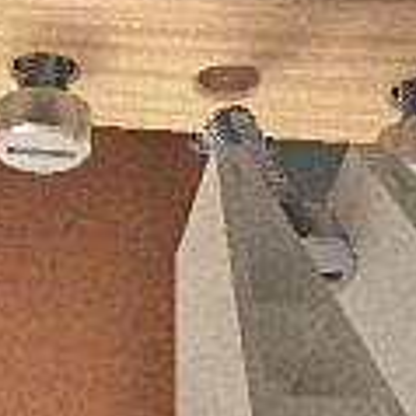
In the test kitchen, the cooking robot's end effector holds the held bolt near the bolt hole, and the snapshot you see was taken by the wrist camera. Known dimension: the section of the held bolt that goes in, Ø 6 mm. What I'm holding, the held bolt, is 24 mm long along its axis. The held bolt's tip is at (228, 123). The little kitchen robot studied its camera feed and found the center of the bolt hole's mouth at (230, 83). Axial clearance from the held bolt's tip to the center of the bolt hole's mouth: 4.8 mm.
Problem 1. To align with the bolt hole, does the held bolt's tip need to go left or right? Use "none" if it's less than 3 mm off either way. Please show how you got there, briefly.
Tip at (228, 123), bolt hole at (230, 83)
Gap along the axis ≈ 4.8 mm
Pushed straight in, it lands at (226, 87)
Its miss has a component of 3.7 px left
Scale that way ≈ 9.13 px/mm
Offset = 3.7 / 9.13 = 0.4 mm
Answer: none
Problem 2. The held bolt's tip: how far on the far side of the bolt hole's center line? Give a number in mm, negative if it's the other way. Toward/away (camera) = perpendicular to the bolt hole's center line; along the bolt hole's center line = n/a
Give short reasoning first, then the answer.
Tip at (228, 123), bolt hole at (230, 83)
Gap along the axis ≈ 4.8 mm
Pushed straight in, it lands at (226, 87)
Its miss has a component of 4.2 px to the far side
Scale that way ≈ 4.36 px/mm
Offset = 4.2 / 4.36 = 1.0 mm
Answer: 1.0
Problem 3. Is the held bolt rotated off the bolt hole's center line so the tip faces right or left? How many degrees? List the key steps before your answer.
Tip at (228, 123)
10 mm back along its center line: (256, 183)
If it were straight, that would be at (231, 200)
The difference has a component of 26.2 px right
At about 9.71 px/mm, that's 26.2 / 9.71 = 2.7 mm
Its back end leans asin(2.7 / 10) = 16° that way, so its tip points left
Answer: 16° left
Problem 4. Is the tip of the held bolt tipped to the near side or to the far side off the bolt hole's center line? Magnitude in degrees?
17° to the far side
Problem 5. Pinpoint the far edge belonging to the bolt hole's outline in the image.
(230, 98)
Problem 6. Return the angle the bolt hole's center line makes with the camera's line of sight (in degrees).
59
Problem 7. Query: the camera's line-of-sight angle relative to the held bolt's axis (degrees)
46
